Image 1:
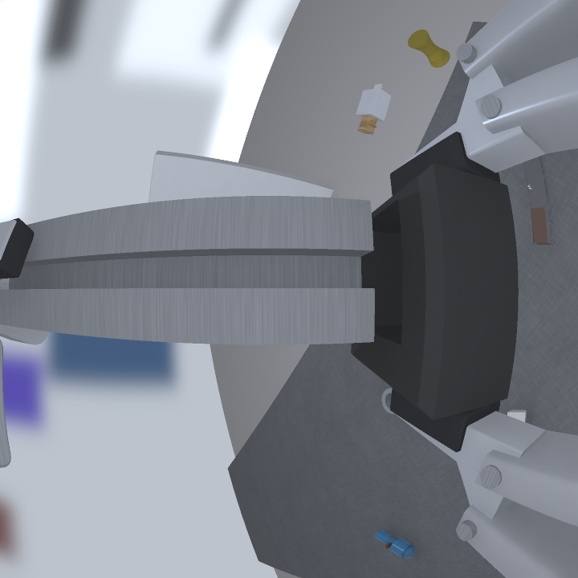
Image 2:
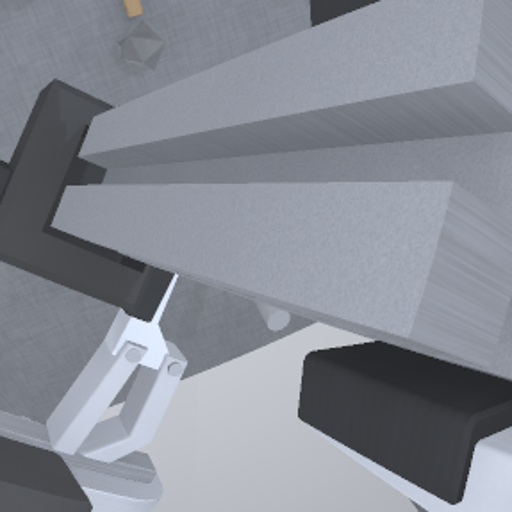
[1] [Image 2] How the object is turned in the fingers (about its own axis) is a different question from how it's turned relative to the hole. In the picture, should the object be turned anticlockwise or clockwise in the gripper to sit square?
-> anticlockwise

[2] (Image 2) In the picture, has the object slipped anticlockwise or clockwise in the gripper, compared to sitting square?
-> clockwise

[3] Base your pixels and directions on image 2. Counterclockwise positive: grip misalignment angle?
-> -20°

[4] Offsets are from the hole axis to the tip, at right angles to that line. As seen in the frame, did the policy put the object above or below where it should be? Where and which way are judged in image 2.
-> Above

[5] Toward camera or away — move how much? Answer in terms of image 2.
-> 0.7 mm toward the camera.
